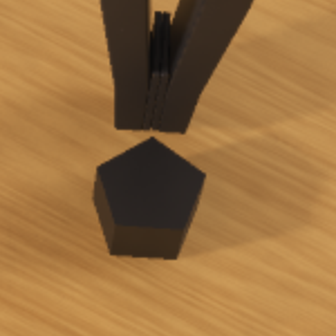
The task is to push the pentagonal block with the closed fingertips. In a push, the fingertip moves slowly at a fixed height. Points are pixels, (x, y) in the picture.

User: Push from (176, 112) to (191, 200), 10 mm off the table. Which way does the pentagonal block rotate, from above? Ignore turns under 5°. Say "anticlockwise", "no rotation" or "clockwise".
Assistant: clockwise

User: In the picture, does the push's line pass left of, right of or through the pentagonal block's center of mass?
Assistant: Right of it

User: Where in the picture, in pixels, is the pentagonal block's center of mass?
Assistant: (147, 201)

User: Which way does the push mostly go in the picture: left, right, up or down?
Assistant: down
